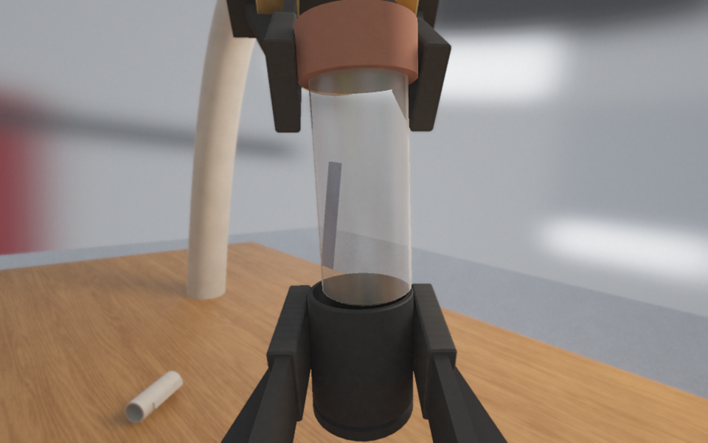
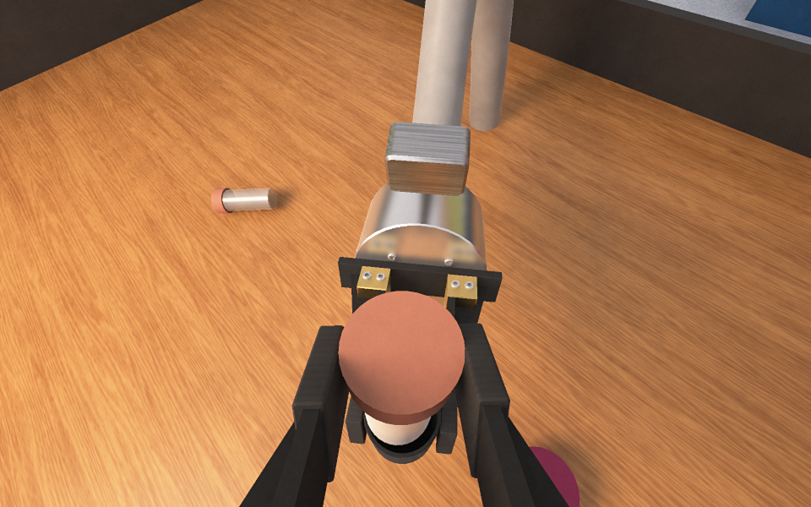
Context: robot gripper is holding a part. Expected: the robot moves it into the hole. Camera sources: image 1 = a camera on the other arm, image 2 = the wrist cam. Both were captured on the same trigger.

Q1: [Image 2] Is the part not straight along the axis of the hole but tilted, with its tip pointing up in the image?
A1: no
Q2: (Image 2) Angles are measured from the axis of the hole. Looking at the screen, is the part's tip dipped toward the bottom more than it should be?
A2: Yes
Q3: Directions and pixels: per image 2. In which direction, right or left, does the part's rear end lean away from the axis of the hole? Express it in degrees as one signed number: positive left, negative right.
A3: -1
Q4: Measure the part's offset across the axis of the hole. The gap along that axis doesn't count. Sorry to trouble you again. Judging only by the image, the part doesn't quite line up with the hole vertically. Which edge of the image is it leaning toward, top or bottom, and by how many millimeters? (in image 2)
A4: Top, 1.5 mm
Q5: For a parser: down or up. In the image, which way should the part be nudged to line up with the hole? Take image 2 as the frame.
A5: down
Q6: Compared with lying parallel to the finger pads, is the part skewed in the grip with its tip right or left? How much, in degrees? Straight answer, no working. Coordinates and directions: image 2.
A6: 1° left
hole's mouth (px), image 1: [360, 289]
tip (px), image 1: [366, 287]
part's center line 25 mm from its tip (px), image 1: [363, 207]
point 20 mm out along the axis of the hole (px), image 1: [358, 226]
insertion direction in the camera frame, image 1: [0.02, 0.99, 0.14]
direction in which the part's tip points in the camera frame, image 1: [0.04, 0.98, 0.17]
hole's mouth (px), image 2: [402, 413]
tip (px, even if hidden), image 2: [398, 409]
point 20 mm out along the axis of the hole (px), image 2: [402, 403]
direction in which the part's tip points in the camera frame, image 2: [-0.05, 0.58, 0.82]
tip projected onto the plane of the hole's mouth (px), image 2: [398, 409]
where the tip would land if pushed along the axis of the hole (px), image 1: [366, 290]
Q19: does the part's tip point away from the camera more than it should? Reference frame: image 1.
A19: yes
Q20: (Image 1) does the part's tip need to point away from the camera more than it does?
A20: no
